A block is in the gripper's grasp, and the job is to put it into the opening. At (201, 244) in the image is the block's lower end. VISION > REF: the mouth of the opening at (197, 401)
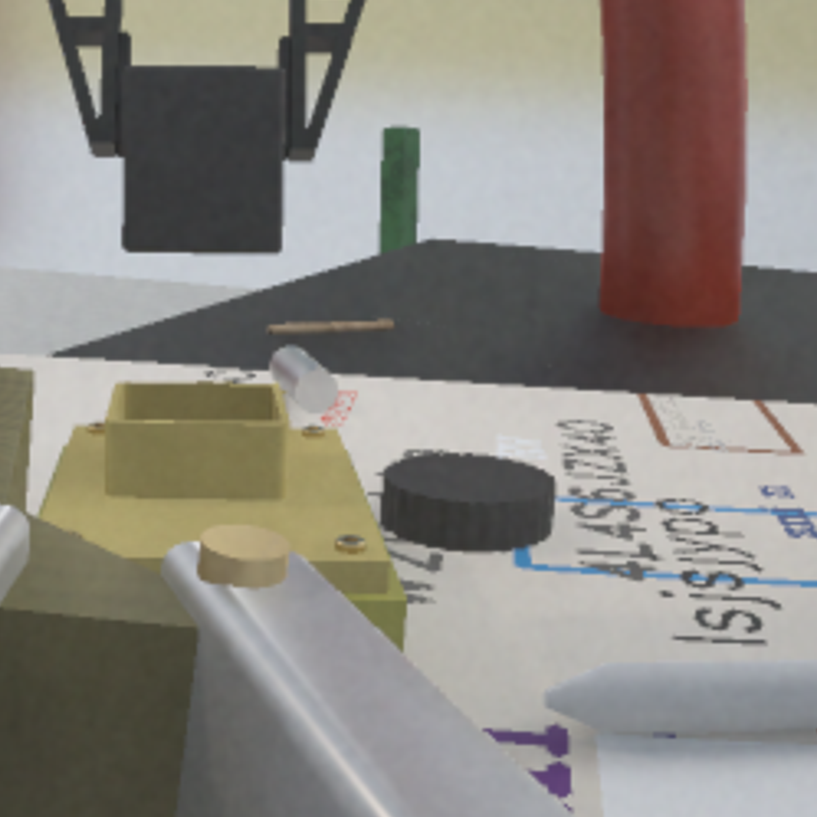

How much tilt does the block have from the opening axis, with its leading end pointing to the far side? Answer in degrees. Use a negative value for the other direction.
0

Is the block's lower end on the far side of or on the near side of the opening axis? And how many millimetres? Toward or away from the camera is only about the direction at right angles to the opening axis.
Can't tell exactly from this view: probably between 4.0 mm to the near side and 7.0 mm to the far side. A closer look or another angle would help.

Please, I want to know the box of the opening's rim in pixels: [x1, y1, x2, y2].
[113, 382, 281, 422]

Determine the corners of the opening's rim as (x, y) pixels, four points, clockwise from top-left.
(122, 382), (272, 385), (281, 422), (113, 419)

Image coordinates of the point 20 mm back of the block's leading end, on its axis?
(203, 131)

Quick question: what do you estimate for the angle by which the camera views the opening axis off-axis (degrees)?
77 degrees

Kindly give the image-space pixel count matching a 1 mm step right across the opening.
5.5

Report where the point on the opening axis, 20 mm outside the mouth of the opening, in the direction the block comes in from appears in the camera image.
(199, 291)

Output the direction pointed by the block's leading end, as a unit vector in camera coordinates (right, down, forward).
[0.00, 0.98, 0.20]

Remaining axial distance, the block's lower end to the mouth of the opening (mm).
28.3 mm

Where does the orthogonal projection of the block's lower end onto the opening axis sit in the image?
(200, 245)

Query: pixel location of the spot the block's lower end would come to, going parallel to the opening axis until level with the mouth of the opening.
(199, 400)

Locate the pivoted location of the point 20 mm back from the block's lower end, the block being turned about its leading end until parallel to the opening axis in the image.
(203, 131)
